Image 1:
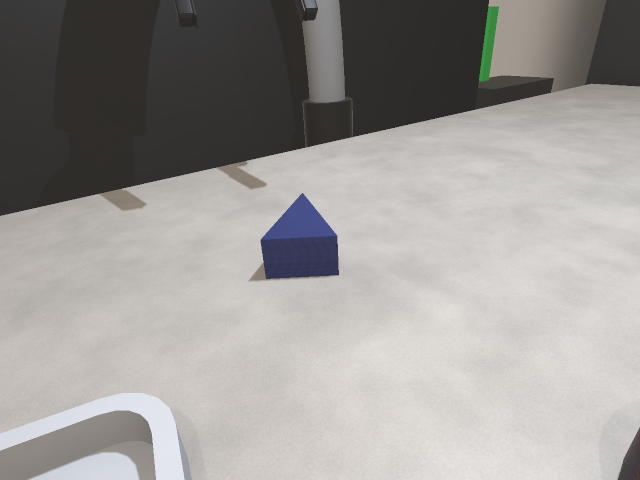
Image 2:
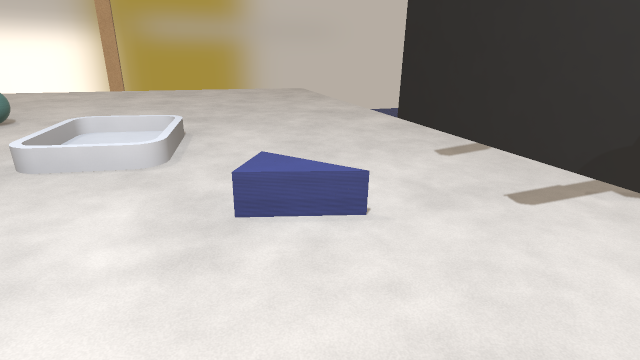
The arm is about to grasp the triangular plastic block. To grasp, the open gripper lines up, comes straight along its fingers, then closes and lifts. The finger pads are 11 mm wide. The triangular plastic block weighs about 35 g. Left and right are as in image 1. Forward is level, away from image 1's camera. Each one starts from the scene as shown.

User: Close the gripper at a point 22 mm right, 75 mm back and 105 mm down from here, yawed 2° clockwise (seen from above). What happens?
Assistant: A finger catches its edge, and pushes it aside.

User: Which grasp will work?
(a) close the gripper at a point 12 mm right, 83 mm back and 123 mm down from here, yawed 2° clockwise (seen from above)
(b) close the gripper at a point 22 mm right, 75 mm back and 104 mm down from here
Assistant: (a)

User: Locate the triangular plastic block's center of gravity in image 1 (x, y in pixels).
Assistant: (301, 239)

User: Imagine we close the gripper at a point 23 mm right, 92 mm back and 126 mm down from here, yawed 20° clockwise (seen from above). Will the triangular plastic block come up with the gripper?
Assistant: Yes

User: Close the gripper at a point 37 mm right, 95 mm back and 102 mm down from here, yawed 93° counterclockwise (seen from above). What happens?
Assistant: The fingers miss it, and close on air.

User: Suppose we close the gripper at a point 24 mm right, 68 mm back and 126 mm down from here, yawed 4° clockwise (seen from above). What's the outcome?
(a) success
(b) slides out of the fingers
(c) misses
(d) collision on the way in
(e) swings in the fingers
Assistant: a

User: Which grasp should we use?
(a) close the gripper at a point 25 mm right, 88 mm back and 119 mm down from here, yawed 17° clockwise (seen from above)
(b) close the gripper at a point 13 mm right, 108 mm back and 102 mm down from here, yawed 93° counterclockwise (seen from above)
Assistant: (a)

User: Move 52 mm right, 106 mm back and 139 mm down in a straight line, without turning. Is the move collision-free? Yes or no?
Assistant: No

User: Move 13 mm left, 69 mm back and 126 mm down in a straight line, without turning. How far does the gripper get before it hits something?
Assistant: About 126 mm
